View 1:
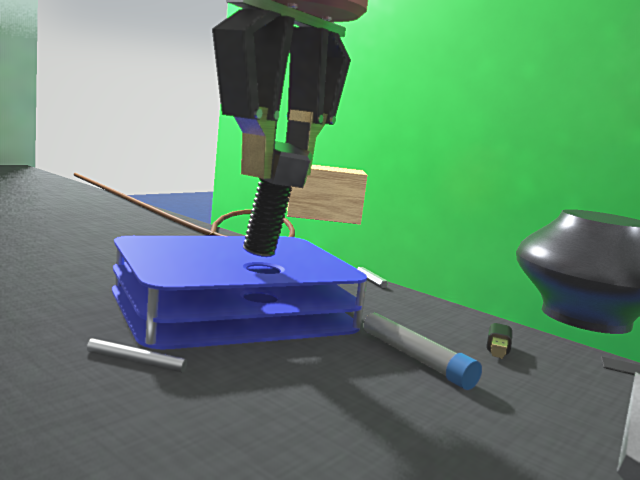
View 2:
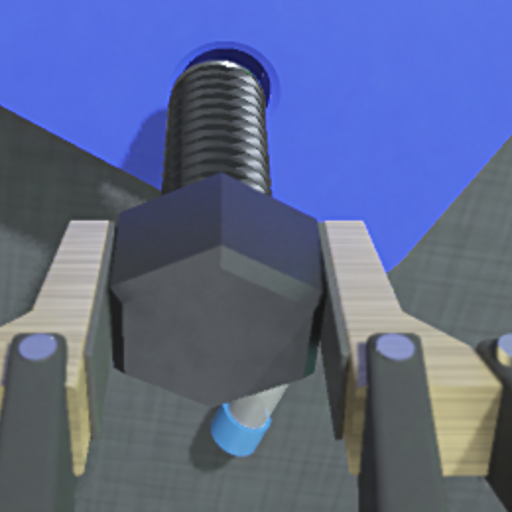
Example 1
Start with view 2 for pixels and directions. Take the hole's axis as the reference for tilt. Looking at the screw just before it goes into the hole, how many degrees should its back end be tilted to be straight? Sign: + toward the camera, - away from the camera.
+10°
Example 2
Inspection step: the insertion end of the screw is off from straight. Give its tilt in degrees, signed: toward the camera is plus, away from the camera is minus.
10°
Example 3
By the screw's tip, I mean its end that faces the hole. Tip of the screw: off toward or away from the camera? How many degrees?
Toward, 10°
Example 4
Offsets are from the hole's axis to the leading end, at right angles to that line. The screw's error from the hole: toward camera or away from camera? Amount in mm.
Toward camera, 3.6 mm.
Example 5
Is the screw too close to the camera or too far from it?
Too close
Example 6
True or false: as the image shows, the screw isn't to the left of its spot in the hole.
False
